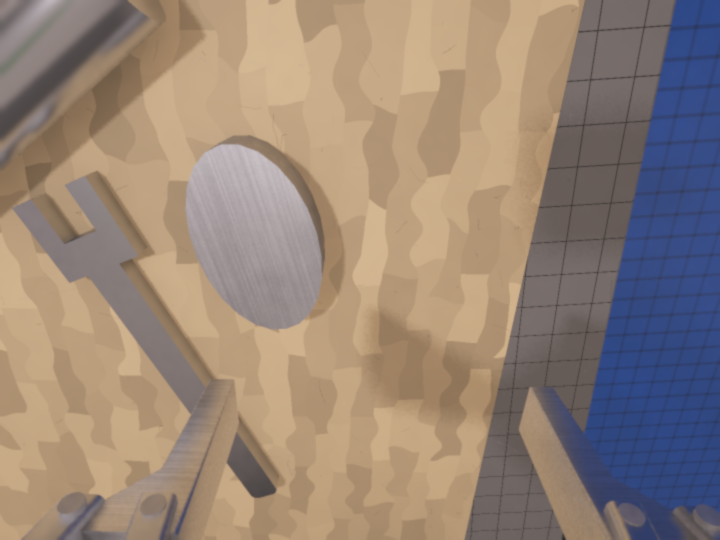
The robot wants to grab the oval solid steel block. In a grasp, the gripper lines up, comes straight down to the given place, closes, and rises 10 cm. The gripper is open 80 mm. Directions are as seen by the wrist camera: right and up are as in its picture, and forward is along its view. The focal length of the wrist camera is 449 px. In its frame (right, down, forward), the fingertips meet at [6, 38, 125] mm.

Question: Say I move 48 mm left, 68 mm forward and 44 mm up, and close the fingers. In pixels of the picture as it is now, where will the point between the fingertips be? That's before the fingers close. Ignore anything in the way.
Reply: [262, 254]

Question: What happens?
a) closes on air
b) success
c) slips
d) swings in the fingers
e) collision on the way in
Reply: b

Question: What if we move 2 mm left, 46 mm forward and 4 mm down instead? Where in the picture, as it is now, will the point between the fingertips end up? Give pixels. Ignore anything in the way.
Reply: [369, 379]

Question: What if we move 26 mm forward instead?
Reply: [377, 382]

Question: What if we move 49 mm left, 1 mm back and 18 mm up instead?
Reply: [202, 343]

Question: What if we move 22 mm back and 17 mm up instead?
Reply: [386, 358]
